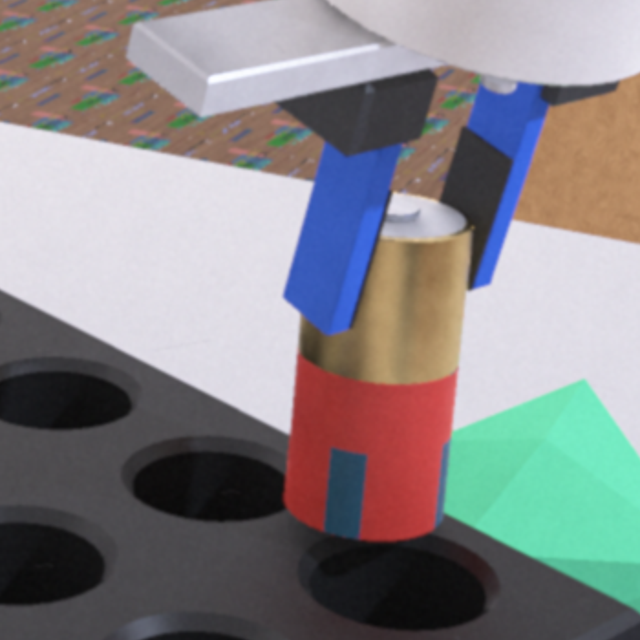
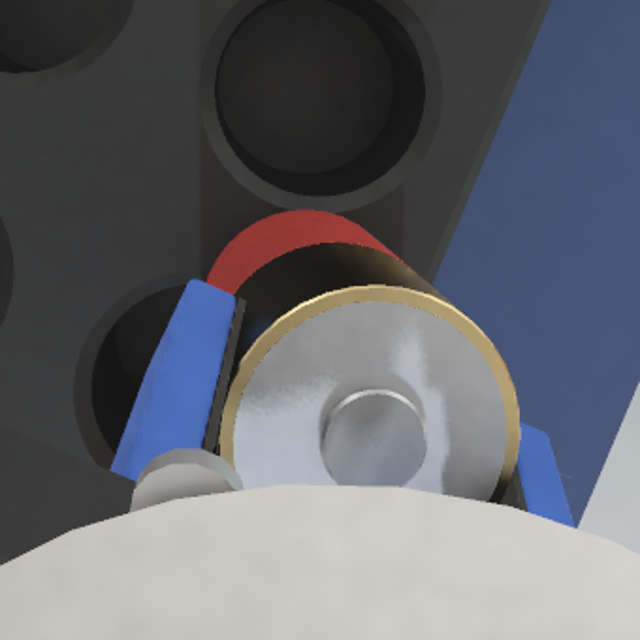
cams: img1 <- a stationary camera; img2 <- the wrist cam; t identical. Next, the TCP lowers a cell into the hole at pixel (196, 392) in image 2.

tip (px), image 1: (363, 507)
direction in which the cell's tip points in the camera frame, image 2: [-0.13, -0.05, 0.99]
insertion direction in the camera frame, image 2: [-0.08, -0.05, 1.00]
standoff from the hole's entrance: 2.9 mm
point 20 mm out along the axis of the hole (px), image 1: (408, 460)
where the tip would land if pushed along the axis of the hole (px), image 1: (362, 523)
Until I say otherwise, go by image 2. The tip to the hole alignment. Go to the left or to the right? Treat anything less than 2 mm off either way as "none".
left
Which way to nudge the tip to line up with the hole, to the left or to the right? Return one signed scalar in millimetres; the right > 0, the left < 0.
-13.7
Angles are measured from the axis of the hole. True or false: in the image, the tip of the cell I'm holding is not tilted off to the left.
False
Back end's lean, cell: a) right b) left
a
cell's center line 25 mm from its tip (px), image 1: (377, 362)
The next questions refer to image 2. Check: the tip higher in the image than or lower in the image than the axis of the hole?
higher
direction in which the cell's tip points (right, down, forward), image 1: [-0.07, 0.97, 0.22]
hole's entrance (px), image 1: (398, 577)
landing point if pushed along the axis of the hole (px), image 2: (302, 305)
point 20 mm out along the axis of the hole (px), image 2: (190, 443)
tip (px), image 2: (303, 310)
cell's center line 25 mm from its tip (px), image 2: (330, 361)
